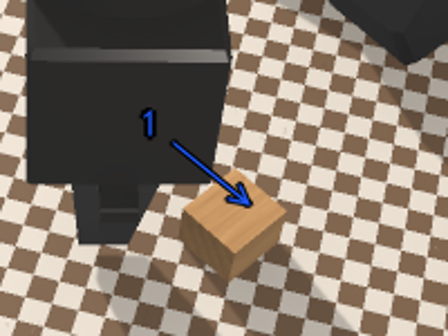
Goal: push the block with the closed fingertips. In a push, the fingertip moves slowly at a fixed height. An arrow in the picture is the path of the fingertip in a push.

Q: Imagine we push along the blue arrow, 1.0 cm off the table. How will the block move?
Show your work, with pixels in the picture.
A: The push goes from (173, 143) to (248, 203).
In the picture, it goes mostly right.
The center of mass is at (231, 225).
The push's line passes above the center of mass.
Pushing right, above the center of mass, turns it clockwise.
Answer: It slides, and turns clockwise by about 45° (seen from above).
